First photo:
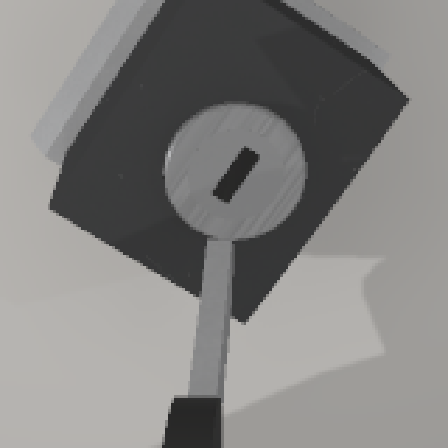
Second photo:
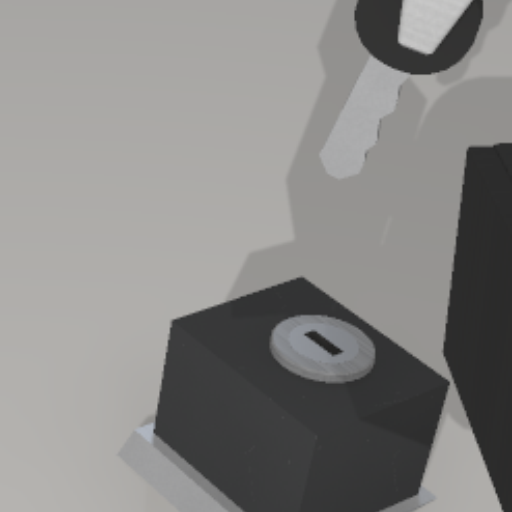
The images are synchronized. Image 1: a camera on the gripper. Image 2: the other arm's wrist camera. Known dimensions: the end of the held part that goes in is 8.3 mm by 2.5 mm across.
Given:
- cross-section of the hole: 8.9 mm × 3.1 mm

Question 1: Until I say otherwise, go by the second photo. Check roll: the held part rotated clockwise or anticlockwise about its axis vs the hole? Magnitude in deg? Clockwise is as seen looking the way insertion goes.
anticlockwise, 35°

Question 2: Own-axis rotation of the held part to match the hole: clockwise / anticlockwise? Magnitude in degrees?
clockwise, 35°

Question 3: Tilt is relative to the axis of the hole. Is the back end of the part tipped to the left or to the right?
right

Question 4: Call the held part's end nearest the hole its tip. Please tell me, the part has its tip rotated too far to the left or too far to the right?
Too far to the left.

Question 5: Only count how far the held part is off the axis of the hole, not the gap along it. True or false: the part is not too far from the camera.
True

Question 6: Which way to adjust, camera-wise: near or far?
Far.

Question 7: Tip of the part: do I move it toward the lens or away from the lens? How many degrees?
Toward the lens, 8°

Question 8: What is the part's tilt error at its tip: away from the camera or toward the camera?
The tip is off by 8° away from the camera.
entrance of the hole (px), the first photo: (235, 175)
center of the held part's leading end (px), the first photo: (221, 253)
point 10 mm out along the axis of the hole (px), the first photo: (241, 198)
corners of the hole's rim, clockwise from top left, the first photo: (244, 145), (261, 156), (227, 204), (210, 193)
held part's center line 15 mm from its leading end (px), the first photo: (212, 347)
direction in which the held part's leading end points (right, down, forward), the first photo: [0.15, -0.46, 0.88]
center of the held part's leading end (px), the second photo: (334, 172)
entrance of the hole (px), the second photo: (323, 343)
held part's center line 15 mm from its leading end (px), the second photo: (367, 111)
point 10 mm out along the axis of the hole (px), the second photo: (333, 301)
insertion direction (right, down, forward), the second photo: [-0.09, 0.80, 0.59]
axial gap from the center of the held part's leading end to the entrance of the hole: 39.9 mm
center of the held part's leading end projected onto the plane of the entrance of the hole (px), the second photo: (296, 348)
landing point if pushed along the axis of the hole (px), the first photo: (206, 146)

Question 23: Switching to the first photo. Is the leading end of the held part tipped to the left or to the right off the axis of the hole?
right

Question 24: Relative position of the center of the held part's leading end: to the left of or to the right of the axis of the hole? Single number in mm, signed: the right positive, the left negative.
-3.5

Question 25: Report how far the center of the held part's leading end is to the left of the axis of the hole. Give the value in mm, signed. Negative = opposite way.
+3.5
